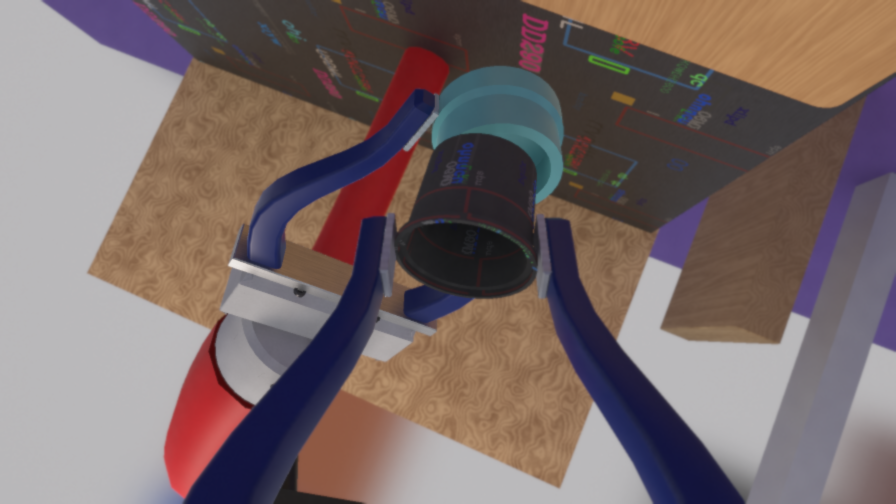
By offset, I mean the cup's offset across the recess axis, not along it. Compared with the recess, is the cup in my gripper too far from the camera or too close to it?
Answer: It's too close to the camera.
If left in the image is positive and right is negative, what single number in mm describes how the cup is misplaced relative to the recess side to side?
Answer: +4.2 mm
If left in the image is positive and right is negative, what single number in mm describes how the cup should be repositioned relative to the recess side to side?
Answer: -4.2 mm
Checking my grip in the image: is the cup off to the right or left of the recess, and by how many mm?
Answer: Left, 4.2 mm
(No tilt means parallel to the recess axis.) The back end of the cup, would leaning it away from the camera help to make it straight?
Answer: No
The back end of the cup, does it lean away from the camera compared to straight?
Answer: Yes
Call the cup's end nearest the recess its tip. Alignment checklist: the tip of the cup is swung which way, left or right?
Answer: right
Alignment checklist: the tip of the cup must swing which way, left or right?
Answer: left
